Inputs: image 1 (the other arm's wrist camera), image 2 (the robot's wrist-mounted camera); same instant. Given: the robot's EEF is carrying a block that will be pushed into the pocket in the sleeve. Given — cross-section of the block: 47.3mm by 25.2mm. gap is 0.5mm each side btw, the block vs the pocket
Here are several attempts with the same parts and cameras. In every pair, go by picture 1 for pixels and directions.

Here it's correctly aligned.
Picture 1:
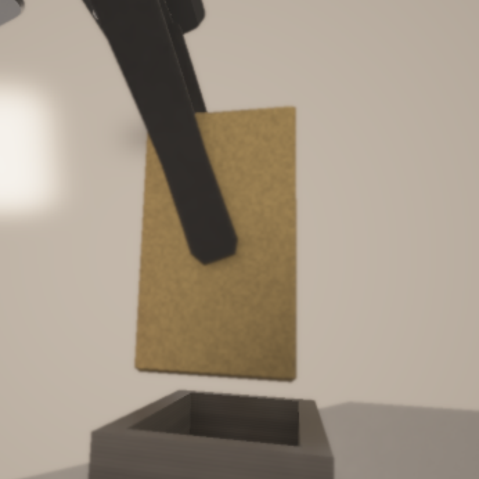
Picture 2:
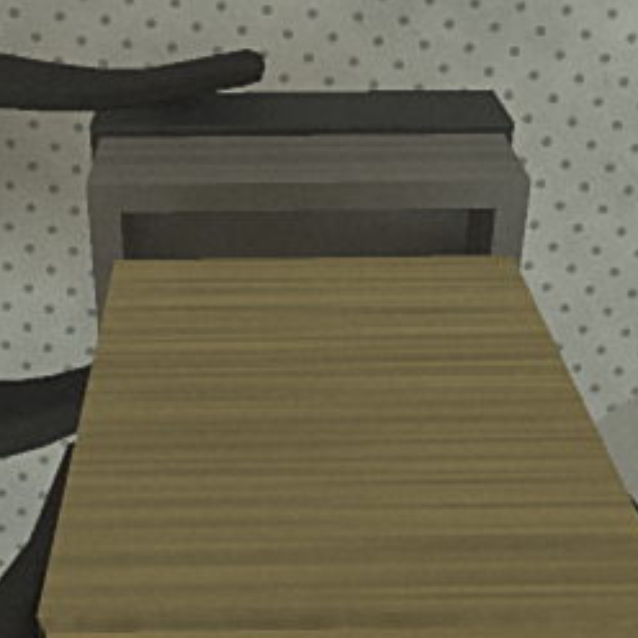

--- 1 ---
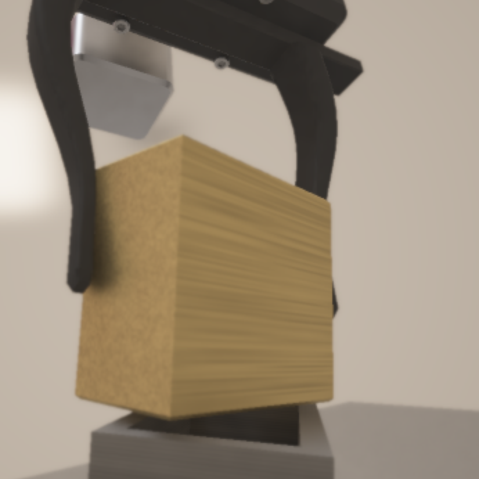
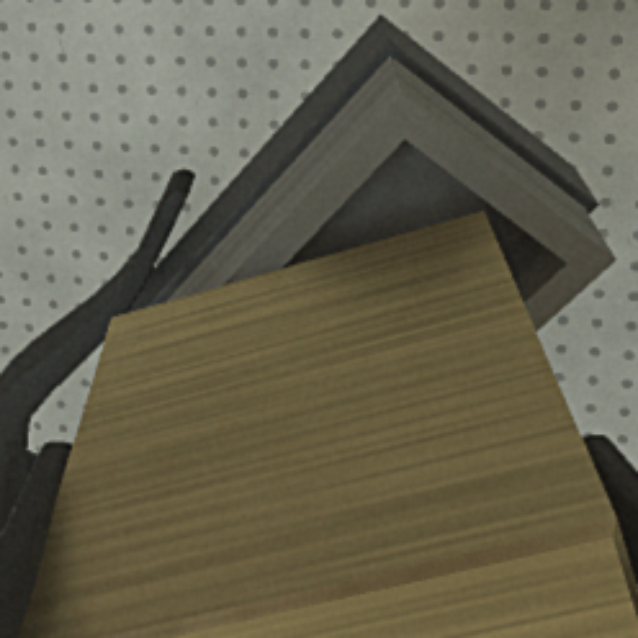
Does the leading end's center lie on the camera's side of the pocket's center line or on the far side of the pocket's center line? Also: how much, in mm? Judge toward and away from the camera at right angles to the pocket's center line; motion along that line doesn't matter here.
2.5 mm to the camera's side
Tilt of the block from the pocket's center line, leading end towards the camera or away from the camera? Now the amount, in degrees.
0.9° towards
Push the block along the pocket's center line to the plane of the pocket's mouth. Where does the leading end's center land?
(213, 412)
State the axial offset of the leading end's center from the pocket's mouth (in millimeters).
2.3

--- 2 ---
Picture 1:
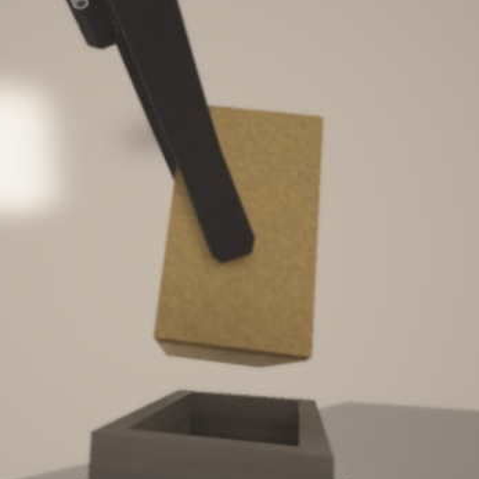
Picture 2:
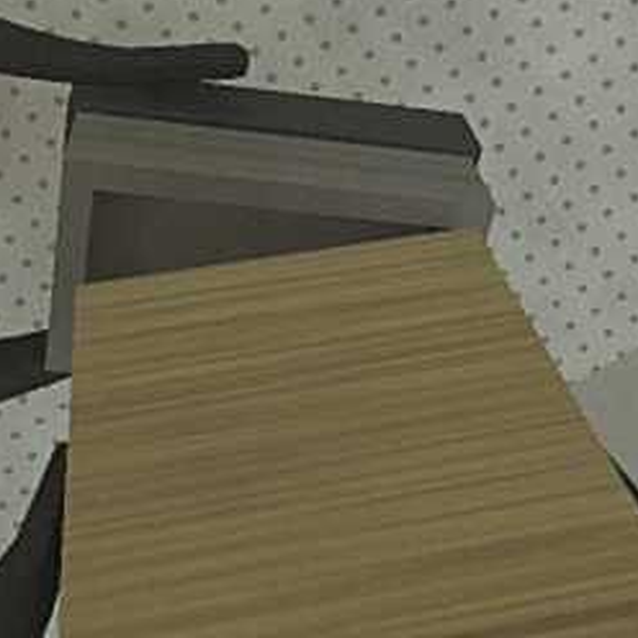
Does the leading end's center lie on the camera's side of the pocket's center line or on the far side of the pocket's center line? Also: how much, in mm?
2.0 mm to the far side
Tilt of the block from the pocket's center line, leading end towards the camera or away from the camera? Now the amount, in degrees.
6.1° towards
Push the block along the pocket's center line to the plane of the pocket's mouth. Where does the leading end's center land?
(218, 409)
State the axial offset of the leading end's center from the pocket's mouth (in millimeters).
10.3

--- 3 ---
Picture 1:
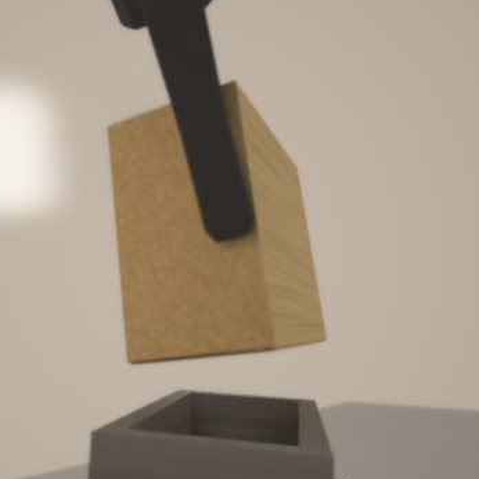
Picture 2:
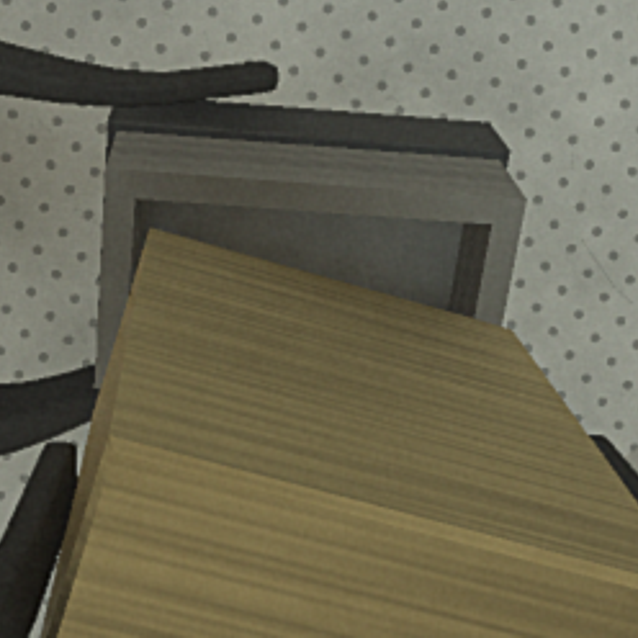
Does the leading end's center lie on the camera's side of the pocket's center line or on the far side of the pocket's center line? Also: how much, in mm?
1.2 mm to the camera's side
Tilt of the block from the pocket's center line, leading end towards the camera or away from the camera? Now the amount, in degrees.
1.4° towards
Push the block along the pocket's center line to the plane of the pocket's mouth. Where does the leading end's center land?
(242, 413)
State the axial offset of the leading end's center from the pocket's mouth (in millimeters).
11.9

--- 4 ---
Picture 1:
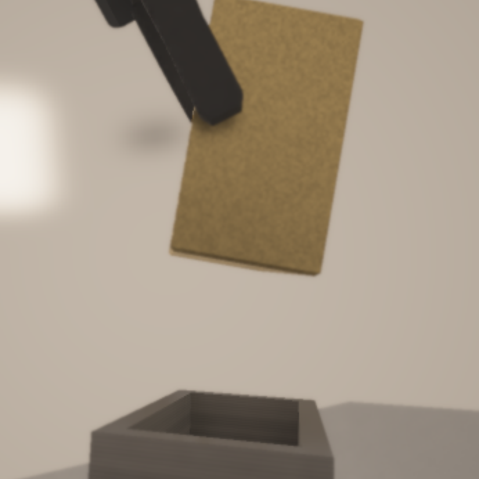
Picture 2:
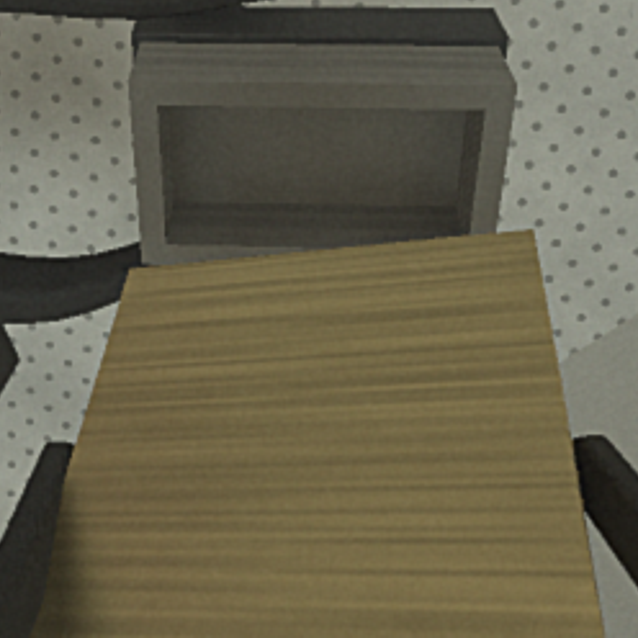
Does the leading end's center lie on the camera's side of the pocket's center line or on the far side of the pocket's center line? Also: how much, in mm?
2.5 mm to the far side
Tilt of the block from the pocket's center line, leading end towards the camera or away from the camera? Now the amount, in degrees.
7.0° away
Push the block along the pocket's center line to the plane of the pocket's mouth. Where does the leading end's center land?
(222, 409)
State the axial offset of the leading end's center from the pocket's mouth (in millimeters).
30.0

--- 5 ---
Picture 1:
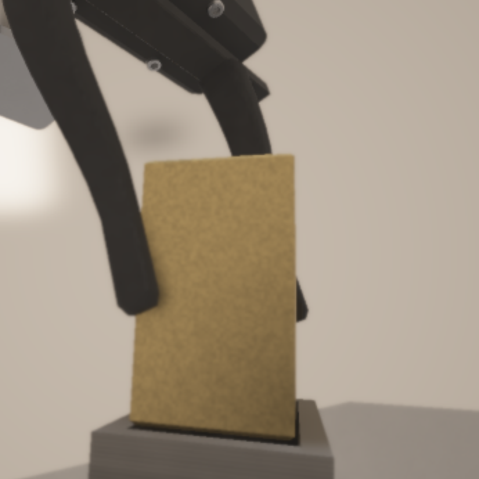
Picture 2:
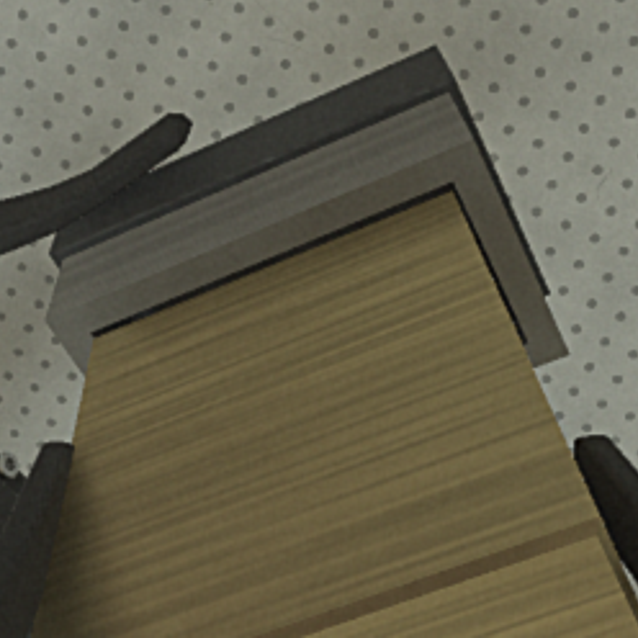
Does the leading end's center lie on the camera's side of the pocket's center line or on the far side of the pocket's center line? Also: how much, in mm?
0.1 mm to the camera's side
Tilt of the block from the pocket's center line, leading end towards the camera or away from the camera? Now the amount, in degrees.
0.4° towards
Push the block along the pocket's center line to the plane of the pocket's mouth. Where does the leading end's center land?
(229, 411)
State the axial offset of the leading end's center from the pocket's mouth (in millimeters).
0.3
